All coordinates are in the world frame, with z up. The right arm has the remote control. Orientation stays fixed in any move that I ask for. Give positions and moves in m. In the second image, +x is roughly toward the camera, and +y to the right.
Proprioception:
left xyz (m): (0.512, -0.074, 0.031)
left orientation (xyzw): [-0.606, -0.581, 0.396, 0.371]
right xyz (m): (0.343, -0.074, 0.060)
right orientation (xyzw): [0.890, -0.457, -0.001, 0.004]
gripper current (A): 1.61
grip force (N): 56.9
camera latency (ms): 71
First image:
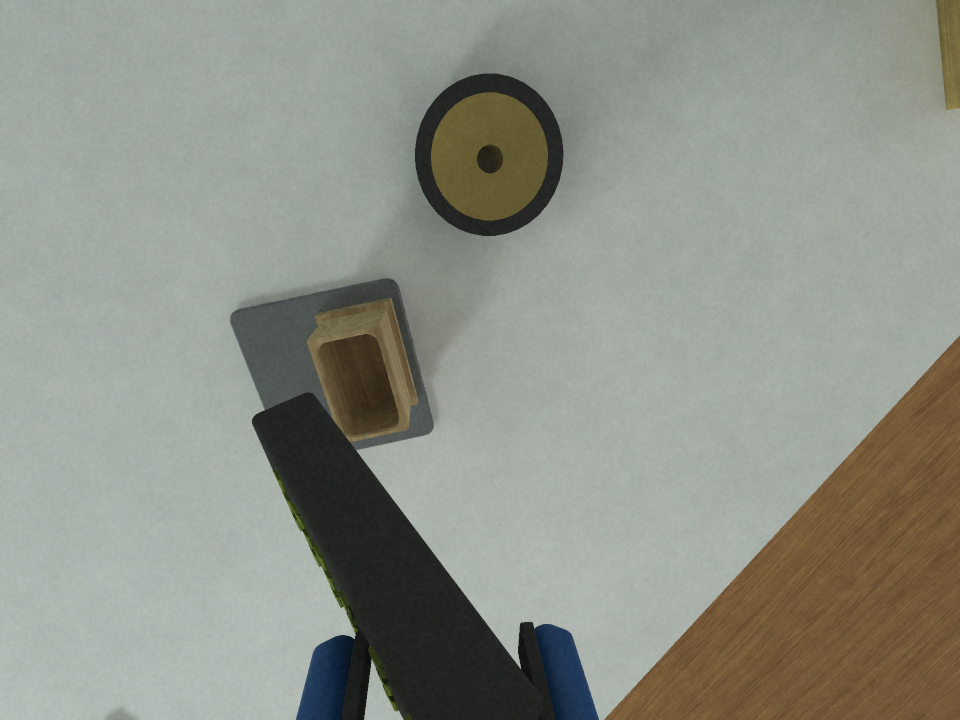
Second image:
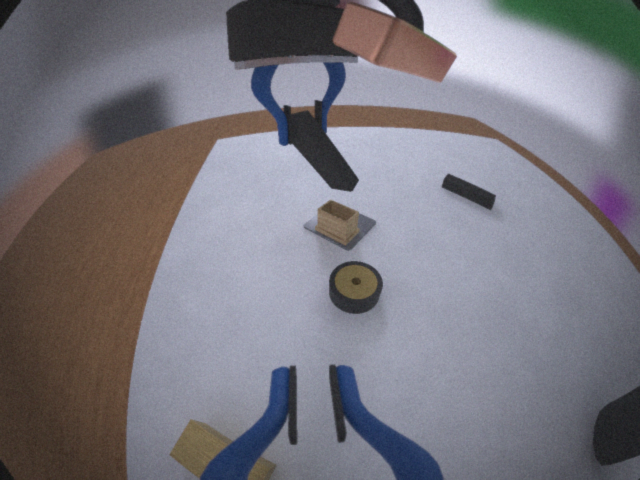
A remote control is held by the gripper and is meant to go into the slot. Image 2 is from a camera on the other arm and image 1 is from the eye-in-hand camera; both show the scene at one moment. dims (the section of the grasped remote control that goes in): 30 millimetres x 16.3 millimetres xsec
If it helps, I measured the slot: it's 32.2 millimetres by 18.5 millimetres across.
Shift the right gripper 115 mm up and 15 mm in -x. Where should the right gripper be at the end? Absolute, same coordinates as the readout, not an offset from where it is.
(0.328, -0.074, 0.175)
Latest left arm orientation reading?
[-0.606, -0.581, 0.396, 0.371]
